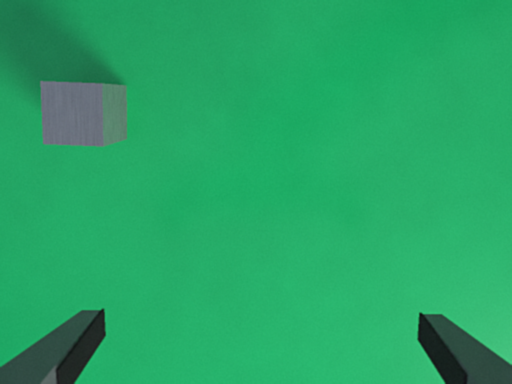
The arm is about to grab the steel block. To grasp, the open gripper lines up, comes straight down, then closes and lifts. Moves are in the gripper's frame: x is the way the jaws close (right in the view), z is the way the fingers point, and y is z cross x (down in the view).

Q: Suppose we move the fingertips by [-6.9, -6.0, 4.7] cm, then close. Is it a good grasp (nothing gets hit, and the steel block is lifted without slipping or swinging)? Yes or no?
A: Yes

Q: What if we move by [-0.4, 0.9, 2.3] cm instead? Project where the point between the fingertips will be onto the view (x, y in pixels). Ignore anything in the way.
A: [250, 319]

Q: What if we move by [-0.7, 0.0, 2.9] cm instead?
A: [244, 290]

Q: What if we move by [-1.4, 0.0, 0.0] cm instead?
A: [218, 323]
